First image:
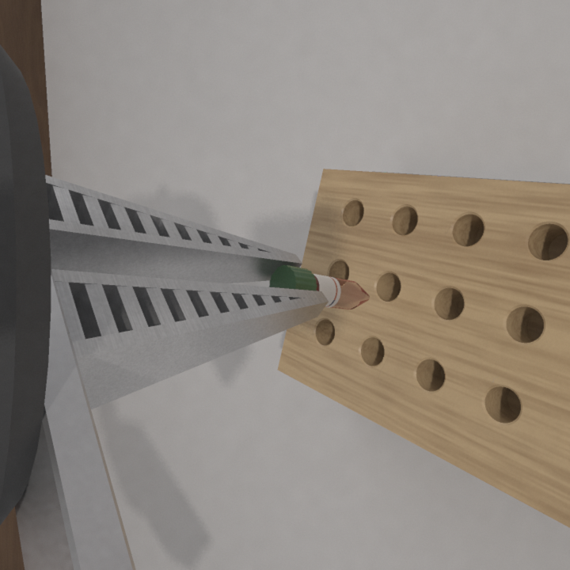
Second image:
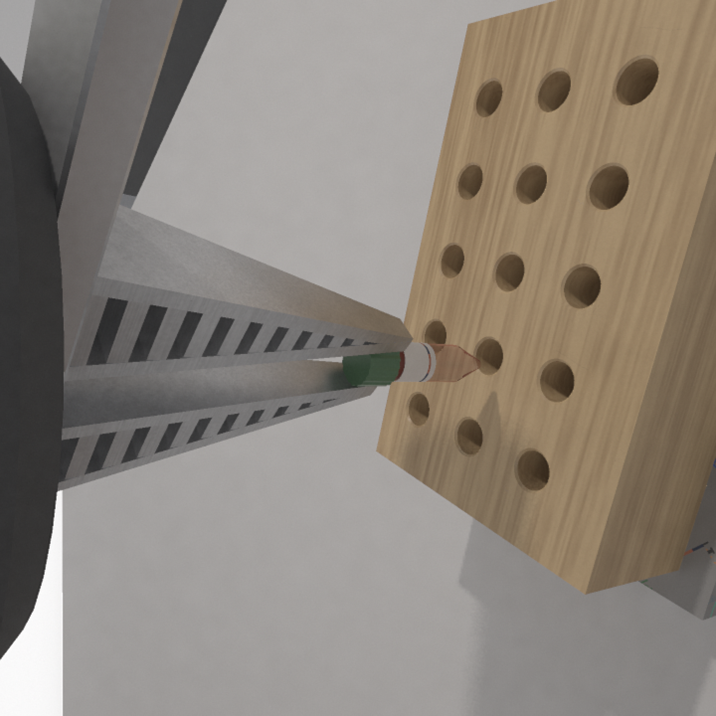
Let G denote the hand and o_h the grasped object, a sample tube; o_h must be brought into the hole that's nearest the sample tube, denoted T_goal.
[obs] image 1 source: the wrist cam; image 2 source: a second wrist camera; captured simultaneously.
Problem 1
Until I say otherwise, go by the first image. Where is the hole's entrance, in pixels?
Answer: (387, 287)
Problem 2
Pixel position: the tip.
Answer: (366, 297)
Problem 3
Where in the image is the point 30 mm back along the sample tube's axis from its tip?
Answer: (296, 287)
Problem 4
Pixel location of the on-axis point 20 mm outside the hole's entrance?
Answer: (347, 280)
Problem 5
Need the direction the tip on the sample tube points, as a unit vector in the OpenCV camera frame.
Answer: [0.75, 0.11, 0.66]
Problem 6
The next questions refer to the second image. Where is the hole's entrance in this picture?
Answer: (487, 356)
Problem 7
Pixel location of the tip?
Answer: (477, 364)
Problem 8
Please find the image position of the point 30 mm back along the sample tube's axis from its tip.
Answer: (376, 360)
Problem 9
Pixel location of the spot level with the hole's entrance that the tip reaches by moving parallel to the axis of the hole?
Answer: (499, 366)
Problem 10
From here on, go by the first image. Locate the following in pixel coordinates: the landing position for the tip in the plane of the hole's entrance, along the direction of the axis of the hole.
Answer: (381, 299)
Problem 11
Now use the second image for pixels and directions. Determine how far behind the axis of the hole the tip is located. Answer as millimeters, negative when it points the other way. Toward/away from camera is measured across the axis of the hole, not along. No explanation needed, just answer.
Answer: -4.0
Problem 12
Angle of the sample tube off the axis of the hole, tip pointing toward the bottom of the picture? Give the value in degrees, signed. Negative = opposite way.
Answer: -2
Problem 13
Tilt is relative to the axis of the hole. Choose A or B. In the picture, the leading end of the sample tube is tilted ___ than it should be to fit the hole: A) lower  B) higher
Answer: B
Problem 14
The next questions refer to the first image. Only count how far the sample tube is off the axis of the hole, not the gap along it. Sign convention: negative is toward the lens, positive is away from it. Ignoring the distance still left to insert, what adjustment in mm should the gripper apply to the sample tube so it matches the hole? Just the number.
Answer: -1.7
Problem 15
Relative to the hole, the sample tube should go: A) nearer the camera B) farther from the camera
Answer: A
